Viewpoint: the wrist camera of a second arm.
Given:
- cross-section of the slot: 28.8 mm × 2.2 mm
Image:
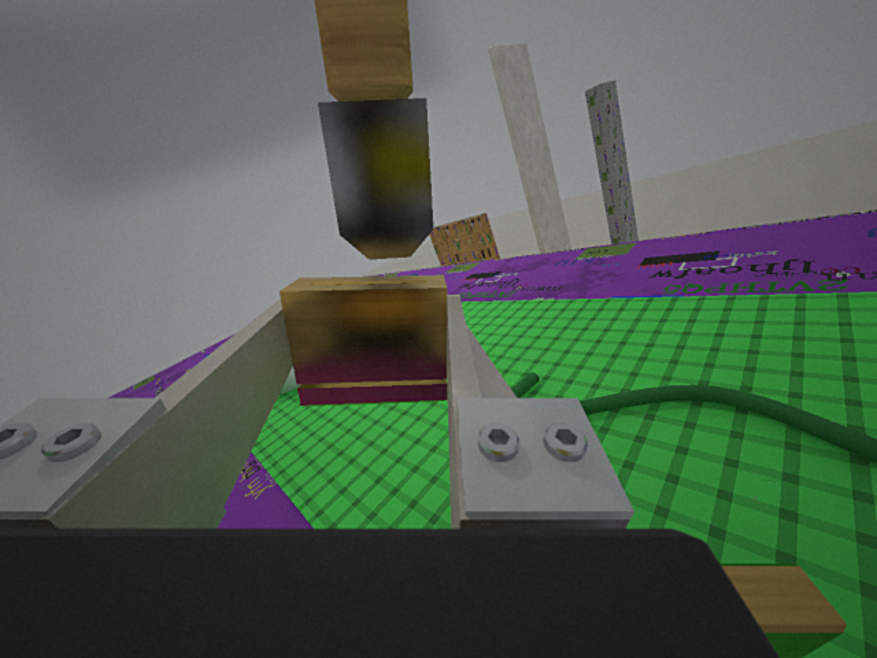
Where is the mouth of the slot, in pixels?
(368, 282)
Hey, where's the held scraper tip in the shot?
(390, 258)
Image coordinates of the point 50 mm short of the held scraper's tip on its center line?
(368, 59)
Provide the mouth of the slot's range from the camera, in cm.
9.0 cm
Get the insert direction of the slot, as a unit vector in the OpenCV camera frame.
[0.01, 0.93, 0.36]
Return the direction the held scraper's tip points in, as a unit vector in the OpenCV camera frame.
[0.05, 0.92, 0.40]
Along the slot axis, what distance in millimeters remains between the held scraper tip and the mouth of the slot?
3 mm
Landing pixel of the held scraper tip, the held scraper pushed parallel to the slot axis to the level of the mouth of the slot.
(390, 268)
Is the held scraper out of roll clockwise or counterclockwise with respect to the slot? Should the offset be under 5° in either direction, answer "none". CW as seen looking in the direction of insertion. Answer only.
none
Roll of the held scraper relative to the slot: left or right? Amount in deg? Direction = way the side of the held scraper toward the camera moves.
right, 2°
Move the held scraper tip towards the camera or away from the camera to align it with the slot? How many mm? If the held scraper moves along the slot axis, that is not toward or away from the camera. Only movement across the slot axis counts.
towards, 17 mm
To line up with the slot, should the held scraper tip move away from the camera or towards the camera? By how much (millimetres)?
towards, 17 mm
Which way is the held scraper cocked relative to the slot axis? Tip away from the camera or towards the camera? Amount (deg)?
away, 2°
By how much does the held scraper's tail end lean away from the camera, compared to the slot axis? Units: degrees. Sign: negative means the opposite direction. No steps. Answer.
-2
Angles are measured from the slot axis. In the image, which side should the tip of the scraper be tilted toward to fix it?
Left
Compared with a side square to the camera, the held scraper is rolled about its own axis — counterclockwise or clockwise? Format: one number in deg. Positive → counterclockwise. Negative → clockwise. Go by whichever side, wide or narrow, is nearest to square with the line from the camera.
-4
